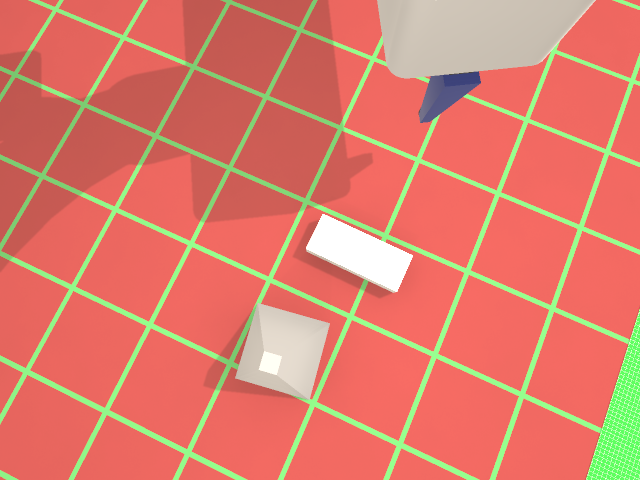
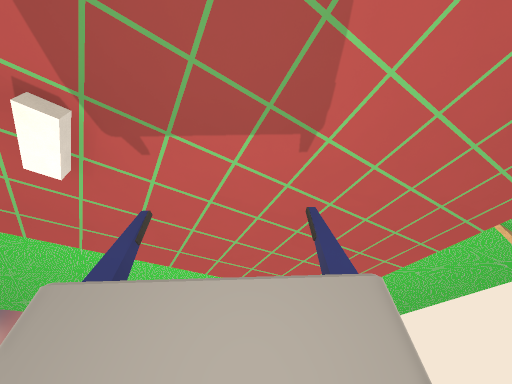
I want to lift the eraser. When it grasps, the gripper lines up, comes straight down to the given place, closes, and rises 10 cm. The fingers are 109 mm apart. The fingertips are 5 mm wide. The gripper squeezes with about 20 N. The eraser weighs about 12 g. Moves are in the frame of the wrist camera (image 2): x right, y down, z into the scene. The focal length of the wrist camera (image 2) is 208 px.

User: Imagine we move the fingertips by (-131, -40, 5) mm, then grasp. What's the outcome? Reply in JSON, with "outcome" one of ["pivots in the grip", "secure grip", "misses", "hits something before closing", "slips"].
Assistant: {"outcome": "secure grip"}
